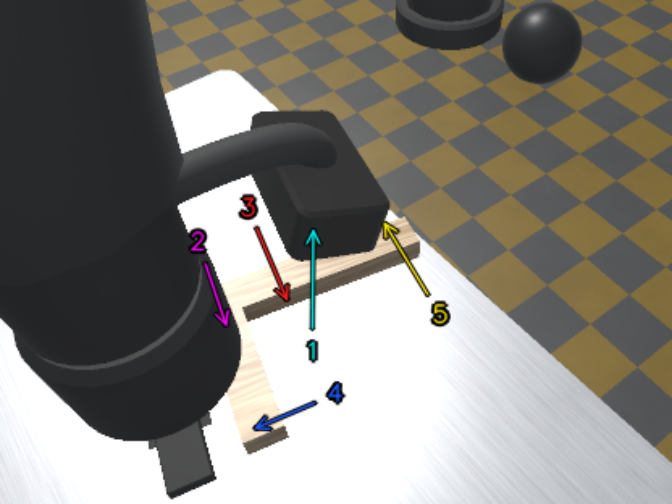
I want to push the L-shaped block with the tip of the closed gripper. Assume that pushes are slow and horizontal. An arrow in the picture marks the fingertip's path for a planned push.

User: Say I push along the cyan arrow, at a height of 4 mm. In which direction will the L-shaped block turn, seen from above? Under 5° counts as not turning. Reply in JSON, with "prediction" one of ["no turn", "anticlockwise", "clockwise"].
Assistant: {"prediction": "anticlockwise"}
